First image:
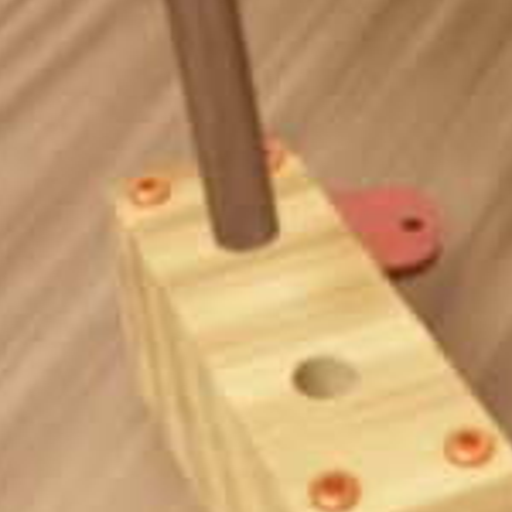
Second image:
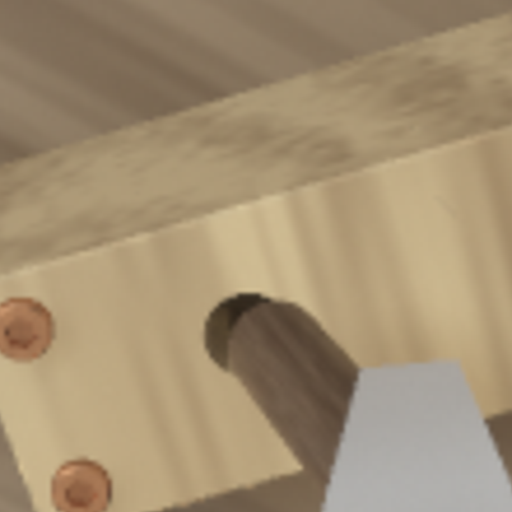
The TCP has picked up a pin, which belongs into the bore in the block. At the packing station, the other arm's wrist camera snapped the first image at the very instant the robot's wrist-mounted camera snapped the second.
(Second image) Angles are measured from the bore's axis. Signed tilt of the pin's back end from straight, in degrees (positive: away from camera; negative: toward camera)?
-3.9°
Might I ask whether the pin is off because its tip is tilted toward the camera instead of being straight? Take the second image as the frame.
No
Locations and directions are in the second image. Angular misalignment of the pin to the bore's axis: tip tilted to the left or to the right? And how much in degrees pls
Left, 10.9°
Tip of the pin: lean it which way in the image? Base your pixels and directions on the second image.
Right
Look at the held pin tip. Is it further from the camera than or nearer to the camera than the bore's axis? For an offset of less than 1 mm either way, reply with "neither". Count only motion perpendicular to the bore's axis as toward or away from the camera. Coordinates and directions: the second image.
Nearer
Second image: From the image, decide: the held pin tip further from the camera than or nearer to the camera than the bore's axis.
Nearer
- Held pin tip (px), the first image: (247, 237)
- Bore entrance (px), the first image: (324, 376)
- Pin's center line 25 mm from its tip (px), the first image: (211, 51)
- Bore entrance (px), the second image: (248, 335)
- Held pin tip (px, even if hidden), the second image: (273, 346)
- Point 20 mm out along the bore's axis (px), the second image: (258, 418)
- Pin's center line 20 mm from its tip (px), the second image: (334, 419)
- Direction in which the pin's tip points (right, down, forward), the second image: [-0.23, -0.35, 0.91]
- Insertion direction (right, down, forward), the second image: [-0.05, -0.45, 0.89]
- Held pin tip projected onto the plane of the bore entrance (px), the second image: (259, 253)
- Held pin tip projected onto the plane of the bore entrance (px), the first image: (260, 378)
